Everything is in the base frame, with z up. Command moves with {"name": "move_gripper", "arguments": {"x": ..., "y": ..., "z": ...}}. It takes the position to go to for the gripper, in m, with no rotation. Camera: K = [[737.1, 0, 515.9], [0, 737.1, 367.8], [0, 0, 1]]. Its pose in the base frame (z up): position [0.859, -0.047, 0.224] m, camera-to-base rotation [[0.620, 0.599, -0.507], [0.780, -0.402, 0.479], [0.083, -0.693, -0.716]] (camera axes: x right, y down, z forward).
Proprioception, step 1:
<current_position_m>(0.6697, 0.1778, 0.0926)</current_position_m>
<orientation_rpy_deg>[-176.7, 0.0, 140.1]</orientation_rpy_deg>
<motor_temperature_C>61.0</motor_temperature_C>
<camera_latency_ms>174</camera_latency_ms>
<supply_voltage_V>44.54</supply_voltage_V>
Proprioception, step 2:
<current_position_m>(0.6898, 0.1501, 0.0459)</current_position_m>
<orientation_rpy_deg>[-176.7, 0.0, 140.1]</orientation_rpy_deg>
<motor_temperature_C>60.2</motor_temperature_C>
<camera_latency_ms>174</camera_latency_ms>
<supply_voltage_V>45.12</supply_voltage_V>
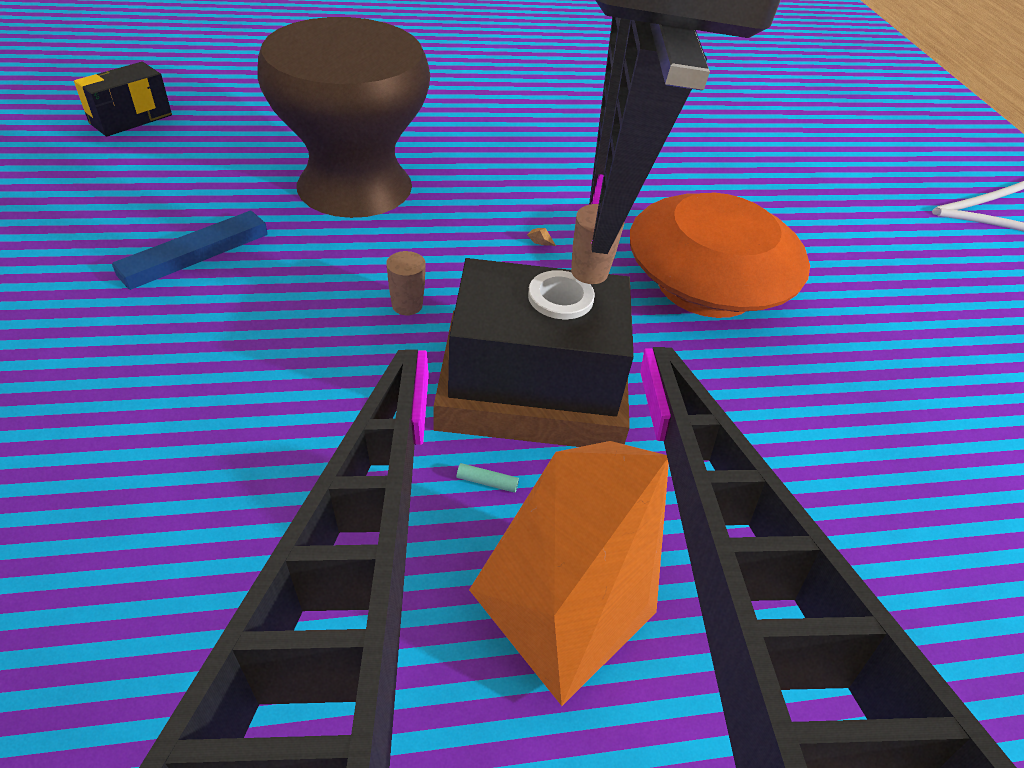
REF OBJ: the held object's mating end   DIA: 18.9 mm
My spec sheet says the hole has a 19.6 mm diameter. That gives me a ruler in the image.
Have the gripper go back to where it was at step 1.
{"name": "move_gripper", "arguments": {"x": 0.6697, "y": 0.1778, "z": 0.0926}}

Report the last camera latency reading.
174 ms

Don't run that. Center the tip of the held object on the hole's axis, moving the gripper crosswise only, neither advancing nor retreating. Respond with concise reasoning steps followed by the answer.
Now at (0.6898, 0.1501, 0.0459)
Move by (-0.0023, -0.0133, 0.0000)
x: 0.6898 - 0.0023 = 0.6875
y: 0.1501 - 0.0133 = 0.1368
z: 0.0459 + 0.0000 = 0.0459
Answer: {"name": "move_gripper", "arguments": {"x": 0.6875, "y": 0.1368, "z": 0.0459}}
